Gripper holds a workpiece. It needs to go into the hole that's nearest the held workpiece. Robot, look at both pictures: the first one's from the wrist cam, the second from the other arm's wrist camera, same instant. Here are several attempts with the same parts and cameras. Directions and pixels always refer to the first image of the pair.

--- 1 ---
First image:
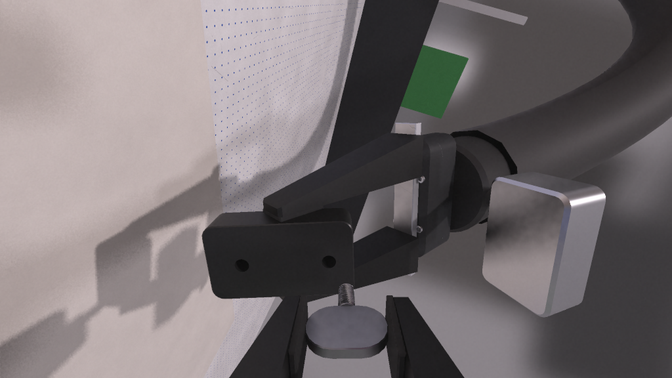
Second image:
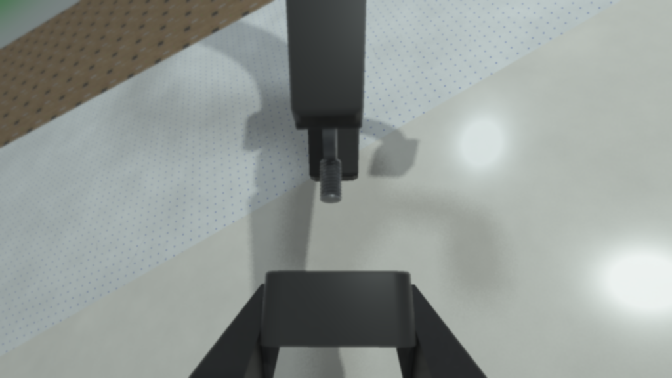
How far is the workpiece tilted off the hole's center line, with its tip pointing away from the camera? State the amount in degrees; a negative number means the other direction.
-0.8
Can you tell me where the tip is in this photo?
(346, 289)
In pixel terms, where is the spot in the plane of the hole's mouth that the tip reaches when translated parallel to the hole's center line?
(344, 263)
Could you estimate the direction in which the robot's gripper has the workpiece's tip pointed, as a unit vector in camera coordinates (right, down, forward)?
[0.03, -0.31, 0.95]

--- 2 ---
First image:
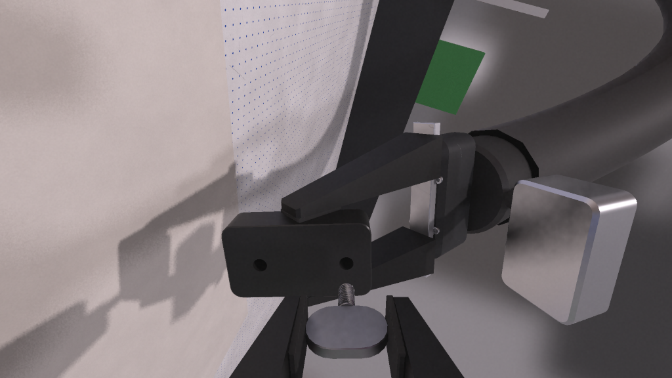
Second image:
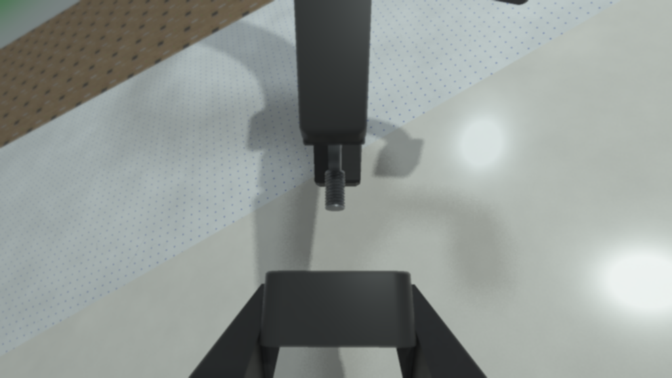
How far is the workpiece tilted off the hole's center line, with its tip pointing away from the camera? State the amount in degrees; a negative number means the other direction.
0.0
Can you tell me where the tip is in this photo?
(346, 289)
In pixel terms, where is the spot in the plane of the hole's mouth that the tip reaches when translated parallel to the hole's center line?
(346, 263)
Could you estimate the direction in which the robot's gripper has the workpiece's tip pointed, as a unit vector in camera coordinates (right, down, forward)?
[0.03, -0.31, 0.95]

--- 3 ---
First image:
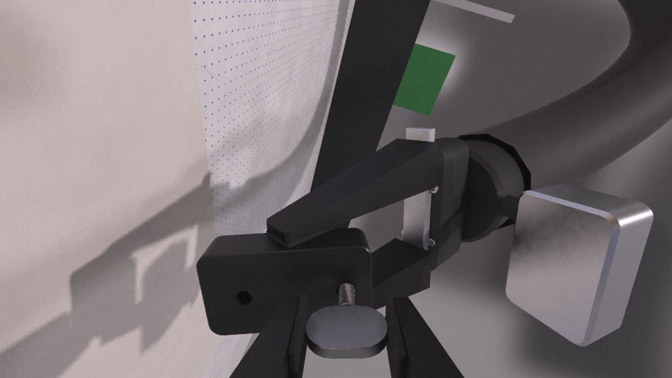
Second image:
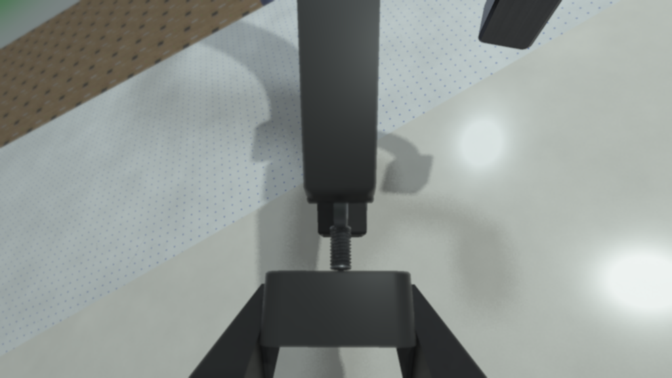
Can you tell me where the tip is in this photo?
(346, 289)
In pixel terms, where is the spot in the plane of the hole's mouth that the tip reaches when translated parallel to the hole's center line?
(346, 287)
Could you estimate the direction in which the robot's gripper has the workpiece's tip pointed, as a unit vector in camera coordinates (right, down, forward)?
[0.03, -0.31, 0.95]

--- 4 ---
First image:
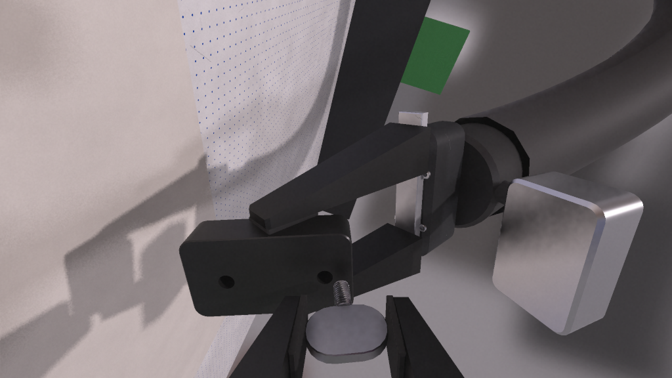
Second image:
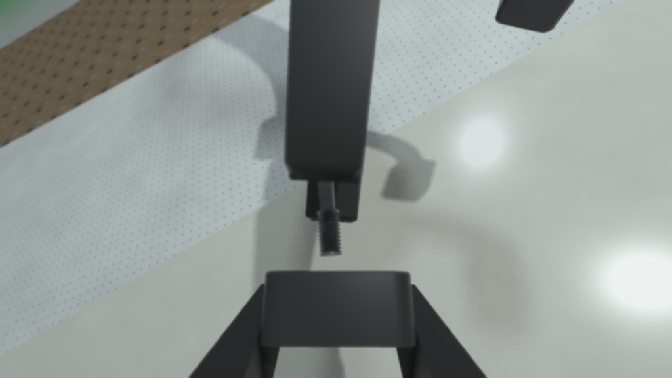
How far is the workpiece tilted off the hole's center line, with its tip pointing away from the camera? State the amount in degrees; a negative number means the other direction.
-3.7
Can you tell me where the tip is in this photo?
(341, 285)
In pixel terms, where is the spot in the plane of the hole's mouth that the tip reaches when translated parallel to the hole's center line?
(340, 278)
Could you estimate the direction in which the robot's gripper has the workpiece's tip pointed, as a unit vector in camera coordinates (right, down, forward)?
[-0.07, -0.42, 0.90]
